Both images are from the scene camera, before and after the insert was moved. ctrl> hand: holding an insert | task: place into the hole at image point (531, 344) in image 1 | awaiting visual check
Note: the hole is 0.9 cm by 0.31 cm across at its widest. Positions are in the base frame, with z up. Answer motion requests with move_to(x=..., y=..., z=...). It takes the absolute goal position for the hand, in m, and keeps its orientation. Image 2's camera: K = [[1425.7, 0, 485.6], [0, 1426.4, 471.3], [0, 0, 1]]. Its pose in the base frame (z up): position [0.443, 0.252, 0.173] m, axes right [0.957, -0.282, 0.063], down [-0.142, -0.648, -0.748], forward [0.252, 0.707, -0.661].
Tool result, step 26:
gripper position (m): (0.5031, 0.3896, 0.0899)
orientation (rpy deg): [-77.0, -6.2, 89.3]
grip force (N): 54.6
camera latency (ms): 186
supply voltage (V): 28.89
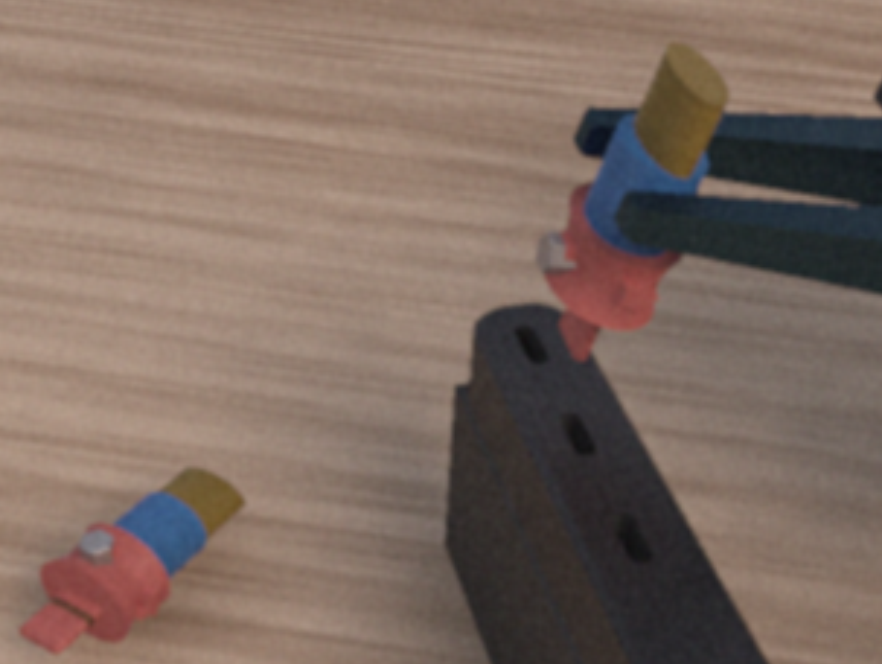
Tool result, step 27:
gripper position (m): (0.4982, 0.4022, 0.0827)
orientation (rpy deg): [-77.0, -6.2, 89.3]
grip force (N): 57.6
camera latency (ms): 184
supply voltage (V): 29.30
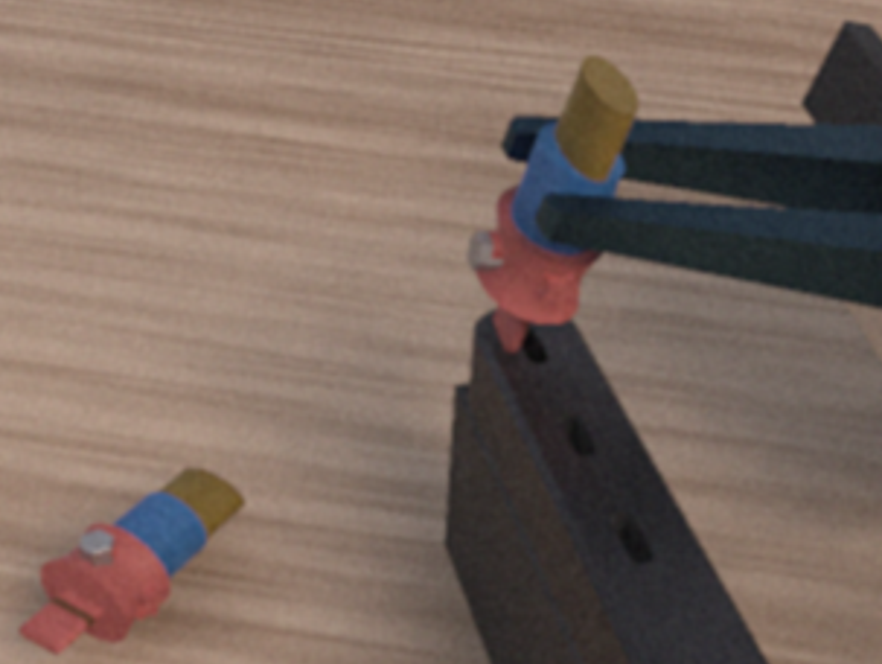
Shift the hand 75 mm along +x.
move_to(x=0.5732, y=0.4022, z=0.0827)
